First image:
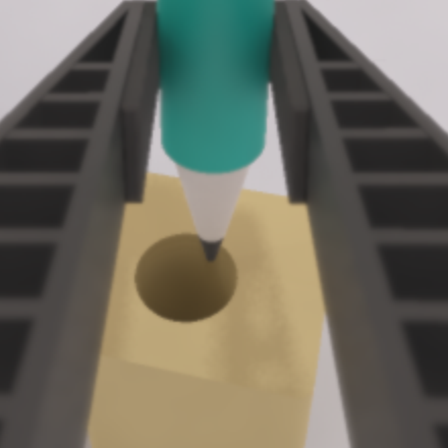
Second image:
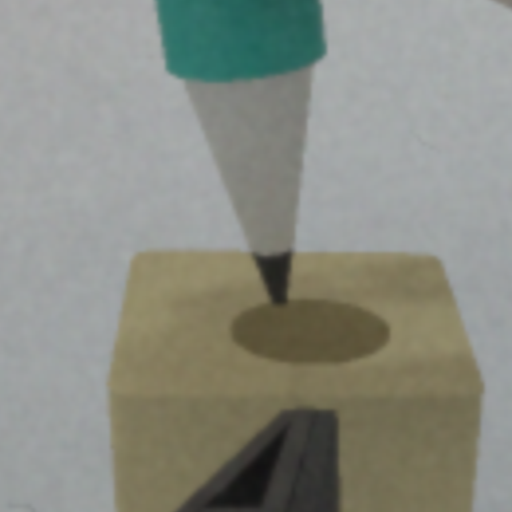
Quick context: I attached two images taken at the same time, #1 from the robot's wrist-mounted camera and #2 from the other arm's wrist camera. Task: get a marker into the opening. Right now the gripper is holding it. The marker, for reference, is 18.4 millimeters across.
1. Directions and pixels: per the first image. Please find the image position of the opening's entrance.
(186, 276)

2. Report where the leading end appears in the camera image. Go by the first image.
(211, 258)

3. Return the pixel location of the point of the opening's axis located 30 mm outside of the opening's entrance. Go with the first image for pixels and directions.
(182, 175)

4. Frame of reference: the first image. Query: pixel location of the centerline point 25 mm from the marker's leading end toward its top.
(212, 161)

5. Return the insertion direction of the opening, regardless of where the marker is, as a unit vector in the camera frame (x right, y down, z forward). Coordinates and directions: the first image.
[0.02, 0.75, 0.66]

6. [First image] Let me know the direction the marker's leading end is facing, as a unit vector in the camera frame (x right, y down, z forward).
[0.01, 0.83, 0.56]

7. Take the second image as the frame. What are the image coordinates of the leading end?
(279, 302)

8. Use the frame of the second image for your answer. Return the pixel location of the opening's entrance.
(310, 330)

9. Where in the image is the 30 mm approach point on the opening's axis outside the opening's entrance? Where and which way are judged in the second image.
(315, 86)

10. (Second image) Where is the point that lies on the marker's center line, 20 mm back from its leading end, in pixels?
(258, 147)

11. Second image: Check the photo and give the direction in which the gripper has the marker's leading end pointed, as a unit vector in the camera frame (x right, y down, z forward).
[0.08, 0.85, 0.52]

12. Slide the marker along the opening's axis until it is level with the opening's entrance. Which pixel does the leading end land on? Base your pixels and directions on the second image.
(279, 316)

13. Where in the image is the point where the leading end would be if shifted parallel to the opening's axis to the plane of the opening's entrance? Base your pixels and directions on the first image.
(211, 263)

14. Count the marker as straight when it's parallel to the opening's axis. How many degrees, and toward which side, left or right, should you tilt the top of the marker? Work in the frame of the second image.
7 degrees, right

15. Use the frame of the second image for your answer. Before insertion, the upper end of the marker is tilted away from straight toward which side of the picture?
Left

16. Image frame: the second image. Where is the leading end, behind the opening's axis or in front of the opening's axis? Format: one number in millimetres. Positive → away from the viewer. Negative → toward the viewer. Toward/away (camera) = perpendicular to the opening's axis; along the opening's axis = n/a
4.0

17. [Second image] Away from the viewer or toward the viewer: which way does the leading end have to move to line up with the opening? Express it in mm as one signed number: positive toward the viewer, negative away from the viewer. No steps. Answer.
4.0

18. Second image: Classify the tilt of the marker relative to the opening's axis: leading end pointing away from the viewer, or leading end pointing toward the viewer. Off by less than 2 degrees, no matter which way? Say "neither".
neither

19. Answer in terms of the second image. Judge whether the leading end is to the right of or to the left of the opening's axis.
left

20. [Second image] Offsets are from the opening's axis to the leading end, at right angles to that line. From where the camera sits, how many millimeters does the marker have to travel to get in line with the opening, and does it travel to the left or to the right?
3.9 mm, to the right
